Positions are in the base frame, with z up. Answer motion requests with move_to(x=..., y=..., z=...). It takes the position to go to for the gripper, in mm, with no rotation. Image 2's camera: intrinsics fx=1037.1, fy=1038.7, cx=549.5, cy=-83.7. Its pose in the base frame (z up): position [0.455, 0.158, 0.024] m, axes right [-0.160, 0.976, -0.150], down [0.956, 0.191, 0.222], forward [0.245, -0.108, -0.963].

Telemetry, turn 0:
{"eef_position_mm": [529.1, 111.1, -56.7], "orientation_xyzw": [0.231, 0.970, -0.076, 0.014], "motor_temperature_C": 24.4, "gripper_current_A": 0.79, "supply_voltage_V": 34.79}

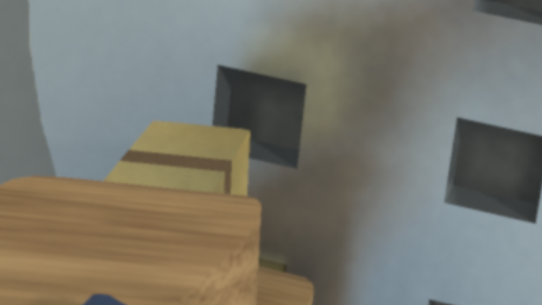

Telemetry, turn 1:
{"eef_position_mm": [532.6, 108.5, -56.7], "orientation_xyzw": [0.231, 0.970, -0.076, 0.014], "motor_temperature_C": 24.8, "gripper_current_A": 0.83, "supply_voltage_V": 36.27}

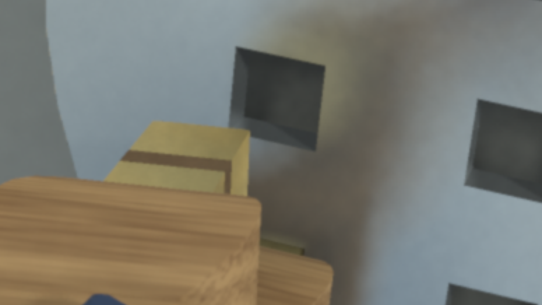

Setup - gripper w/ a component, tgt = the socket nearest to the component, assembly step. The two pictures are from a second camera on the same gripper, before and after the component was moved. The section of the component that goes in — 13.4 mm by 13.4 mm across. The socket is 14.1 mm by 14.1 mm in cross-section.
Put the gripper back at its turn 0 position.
move_to(x=529.1, y=111.1, z=-56.7)

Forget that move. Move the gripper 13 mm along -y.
move_to(x=532.6, y=95.5, z=-56.7)
